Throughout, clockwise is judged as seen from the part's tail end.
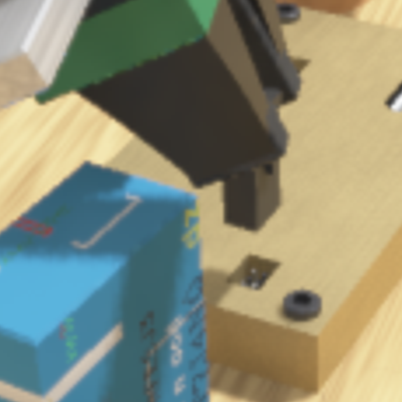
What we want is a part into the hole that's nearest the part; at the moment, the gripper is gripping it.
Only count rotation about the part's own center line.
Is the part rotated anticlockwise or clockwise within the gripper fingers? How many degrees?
19.2° clockwise
